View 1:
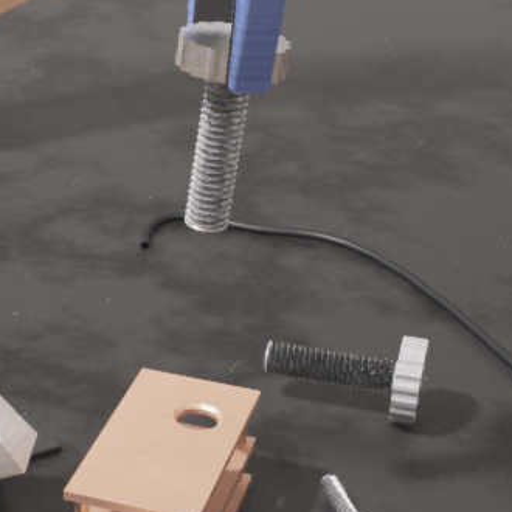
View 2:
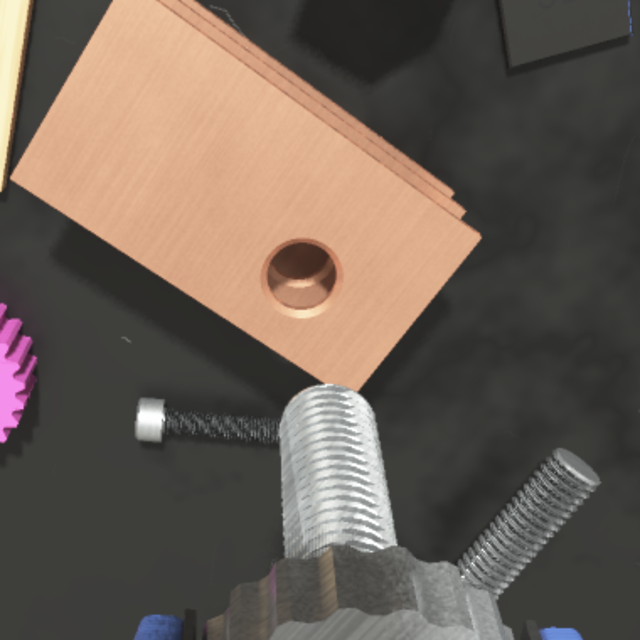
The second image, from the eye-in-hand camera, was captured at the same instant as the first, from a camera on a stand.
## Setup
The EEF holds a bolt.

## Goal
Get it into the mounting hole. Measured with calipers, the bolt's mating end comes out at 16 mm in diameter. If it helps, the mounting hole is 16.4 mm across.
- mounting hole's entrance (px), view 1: (197, 416)
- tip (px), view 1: (205, 224)
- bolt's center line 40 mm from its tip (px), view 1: (222, 118)
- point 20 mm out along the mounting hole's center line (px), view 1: (201, 372)
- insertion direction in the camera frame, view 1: [-0.02, 0.85, 0.52]
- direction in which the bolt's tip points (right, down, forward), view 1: [-0.10, 0.87, 0.49]
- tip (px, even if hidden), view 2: (327, 423)
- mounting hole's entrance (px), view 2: (301, 278)
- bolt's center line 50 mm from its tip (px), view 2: (349, 626)
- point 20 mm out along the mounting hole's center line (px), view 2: (304, 308)
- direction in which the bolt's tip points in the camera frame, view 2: [0.00, -0.54, 0.84]
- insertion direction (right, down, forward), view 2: [0.01, -0.47, 0.88]
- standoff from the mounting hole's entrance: 81.0 mm
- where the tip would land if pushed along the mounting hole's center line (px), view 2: (309, 269)
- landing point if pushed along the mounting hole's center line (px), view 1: (191, 415)
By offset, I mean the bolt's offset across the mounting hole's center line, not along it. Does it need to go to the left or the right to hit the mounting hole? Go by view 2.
left
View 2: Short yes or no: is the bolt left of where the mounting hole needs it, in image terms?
No
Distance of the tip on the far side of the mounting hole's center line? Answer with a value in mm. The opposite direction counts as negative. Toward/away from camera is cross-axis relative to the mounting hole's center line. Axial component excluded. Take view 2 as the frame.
-2.0
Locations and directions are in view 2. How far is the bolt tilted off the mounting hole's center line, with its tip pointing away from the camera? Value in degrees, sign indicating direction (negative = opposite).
-5
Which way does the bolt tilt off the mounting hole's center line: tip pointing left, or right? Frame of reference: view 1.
left
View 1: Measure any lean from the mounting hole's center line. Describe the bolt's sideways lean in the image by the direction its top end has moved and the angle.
Right, 4°
